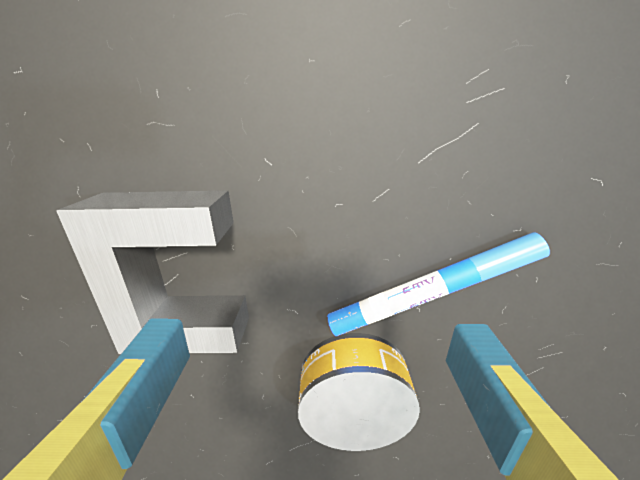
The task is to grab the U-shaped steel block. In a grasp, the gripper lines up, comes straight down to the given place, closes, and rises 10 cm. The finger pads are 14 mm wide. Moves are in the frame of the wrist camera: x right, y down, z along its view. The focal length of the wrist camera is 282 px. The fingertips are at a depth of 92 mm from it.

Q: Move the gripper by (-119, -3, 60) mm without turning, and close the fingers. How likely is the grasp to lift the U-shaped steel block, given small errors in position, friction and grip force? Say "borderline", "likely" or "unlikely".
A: unlikely
